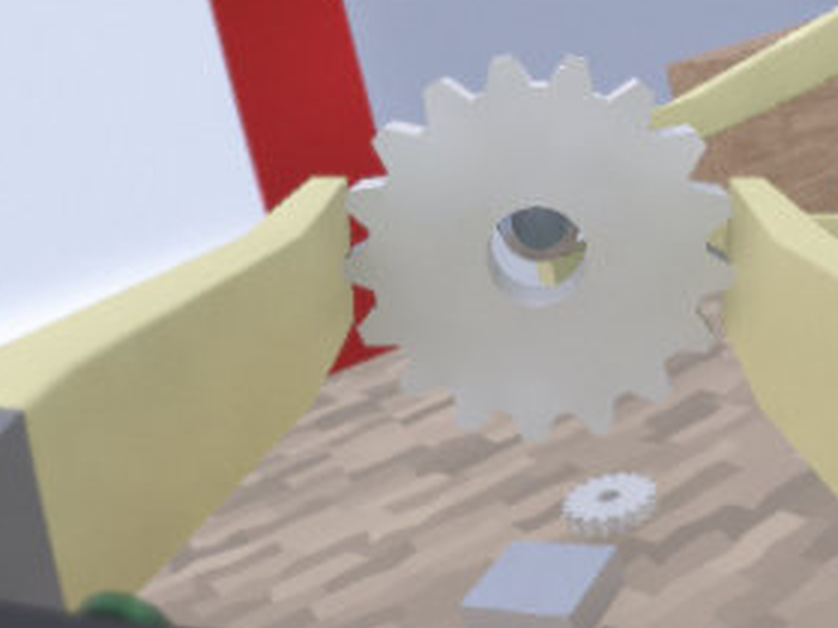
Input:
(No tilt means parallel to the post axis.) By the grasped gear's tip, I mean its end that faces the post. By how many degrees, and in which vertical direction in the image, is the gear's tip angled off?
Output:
8° up
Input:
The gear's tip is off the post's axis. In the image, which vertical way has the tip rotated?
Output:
Up
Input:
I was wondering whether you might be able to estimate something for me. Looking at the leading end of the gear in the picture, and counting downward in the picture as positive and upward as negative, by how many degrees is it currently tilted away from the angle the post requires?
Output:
-8°
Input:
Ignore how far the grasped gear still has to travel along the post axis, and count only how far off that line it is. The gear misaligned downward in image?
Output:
Yes
